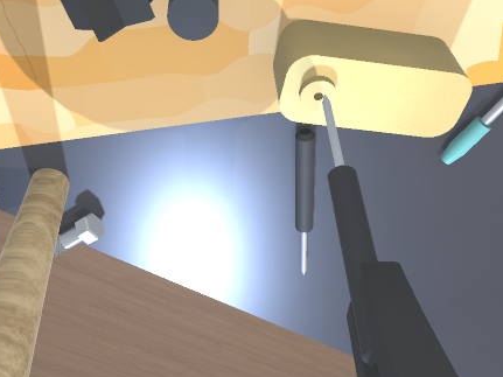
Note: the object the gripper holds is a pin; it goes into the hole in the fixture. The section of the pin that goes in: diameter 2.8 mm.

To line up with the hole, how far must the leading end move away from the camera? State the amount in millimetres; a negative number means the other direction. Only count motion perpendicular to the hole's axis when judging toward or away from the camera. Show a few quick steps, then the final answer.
Leading end at [324, 94], hole at [318, 96]
Gap along the axis ≈ 4.0 mm
Pushed straight in, it lands at [322, 88]
Its miss has a component of 6.7 px toward the camera
Scale that way ≈ 2.38 px/mm
Offset = 6.7 / 2.38 = 2.8 mm
Final answer: 2.8
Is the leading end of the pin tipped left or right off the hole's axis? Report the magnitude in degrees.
2° right
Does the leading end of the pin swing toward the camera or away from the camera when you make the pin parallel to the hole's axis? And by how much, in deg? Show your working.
If it were straight, the pin would be seen about 35° from end-on
It's seen about 41° from end-on
Its back end leans 41 - 35 = 6° away from the camera, so its leading end points toward the camera
Final answer: 6° away
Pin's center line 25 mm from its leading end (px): [335, 146]
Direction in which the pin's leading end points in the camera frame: [0.00, -0.74, 0.68]
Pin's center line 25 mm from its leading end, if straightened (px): [336, 139]
